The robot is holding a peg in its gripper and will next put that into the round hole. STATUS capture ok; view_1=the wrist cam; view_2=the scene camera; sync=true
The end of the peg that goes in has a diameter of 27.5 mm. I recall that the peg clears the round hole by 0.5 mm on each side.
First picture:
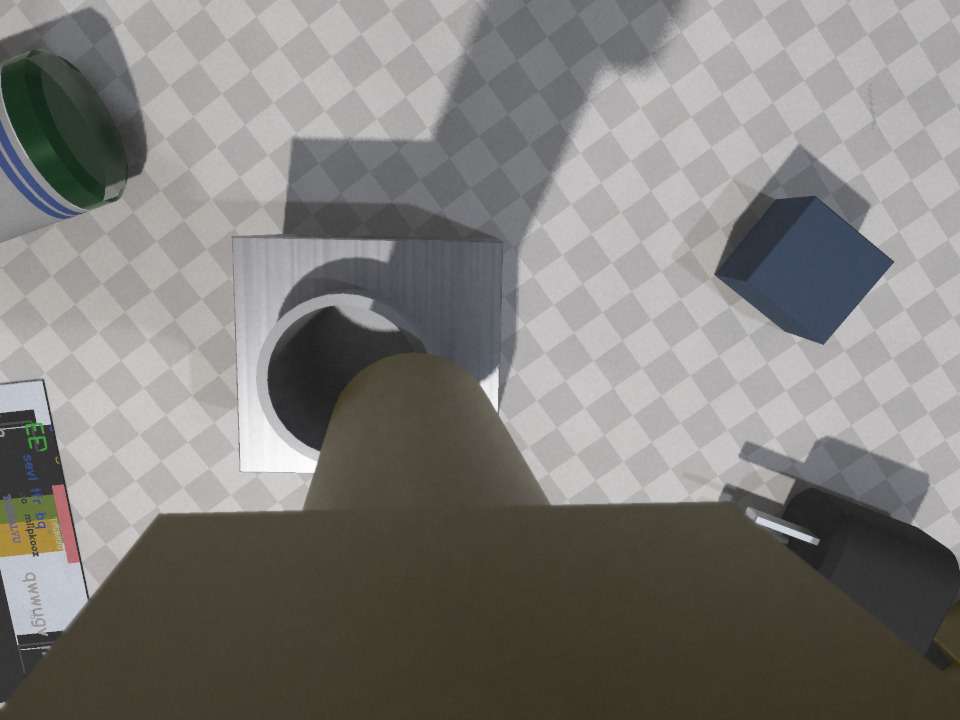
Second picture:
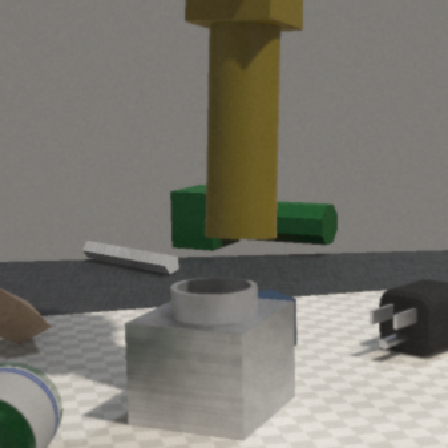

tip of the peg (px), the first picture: [413, 434]
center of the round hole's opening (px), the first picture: [344, 381]
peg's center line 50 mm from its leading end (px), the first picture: [428, 560]
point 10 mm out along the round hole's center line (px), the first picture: [334, 393]
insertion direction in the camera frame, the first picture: [0.00, -0.17, 0.99]
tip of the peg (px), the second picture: [240, 236]
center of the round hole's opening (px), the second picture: [213, 286]
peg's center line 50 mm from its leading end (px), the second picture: [243, 107]
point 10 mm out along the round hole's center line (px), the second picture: [213, 260]
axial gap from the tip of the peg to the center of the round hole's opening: 17.0 mm
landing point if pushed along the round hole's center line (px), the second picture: [241, 279]
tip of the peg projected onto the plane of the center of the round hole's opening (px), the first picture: [421, 411]
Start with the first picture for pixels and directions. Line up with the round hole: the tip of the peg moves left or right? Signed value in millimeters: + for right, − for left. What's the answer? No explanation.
-14.2
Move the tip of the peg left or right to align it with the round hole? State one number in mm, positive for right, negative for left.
-14.2
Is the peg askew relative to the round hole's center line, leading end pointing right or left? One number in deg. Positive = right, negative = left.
-6.5
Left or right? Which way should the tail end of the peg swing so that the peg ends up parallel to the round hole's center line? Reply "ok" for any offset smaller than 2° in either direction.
left
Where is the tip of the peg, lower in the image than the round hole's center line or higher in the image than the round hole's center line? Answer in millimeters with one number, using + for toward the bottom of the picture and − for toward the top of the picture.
5.5
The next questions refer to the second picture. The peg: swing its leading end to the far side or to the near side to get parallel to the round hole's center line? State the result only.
far side
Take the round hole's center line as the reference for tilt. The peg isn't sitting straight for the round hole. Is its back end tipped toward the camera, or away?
Away
